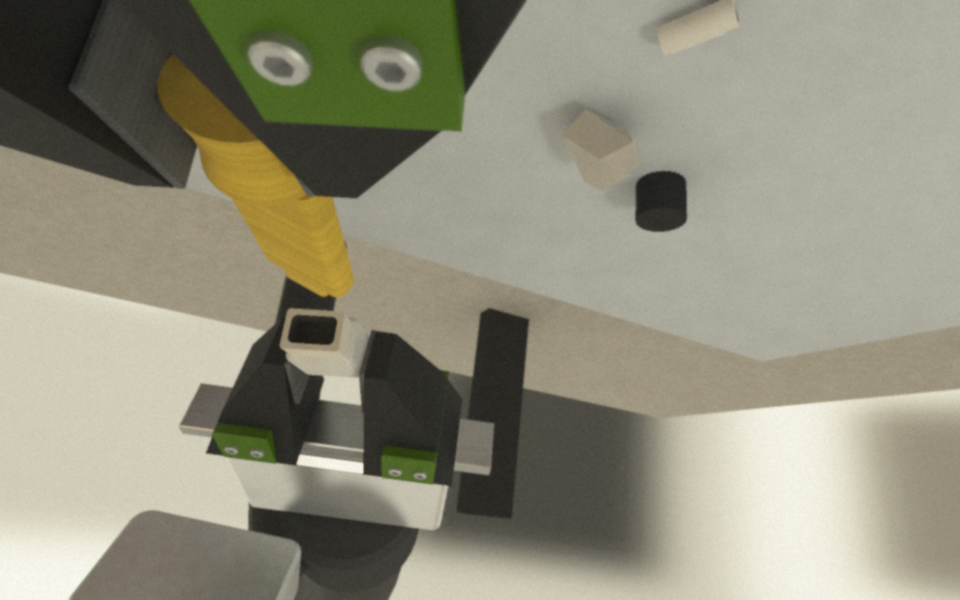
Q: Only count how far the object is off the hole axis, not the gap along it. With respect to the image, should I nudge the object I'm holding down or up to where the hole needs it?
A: down

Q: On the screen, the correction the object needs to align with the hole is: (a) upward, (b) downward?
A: (b) downward

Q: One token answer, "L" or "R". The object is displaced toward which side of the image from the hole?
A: R

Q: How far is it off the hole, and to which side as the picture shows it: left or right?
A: 4 mm to the right

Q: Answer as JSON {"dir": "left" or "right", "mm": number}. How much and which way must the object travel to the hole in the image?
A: {"dir": "left", "mm": 4}

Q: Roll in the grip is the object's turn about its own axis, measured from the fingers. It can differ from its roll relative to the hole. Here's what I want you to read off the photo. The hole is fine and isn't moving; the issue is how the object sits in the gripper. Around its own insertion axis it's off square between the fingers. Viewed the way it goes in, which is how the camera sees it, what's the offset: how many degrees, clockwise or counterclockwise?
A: 23.9 degrees clockwise

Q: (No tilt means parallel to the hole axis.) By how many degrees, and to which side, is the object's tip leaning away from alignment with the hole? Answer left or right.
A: 8.2 degrees, left

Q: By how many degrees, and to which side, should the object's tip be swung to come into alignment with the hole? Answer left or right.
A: 8.2 degrees, right

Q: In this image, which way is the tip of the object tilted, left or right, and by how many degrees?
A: Left, 8.2 degrees

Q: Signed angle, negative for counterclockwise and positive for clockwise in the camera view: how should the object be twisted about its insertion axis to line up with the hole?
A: -23.9°

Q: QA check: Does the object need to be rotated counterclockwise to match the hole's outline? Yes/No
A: Yes
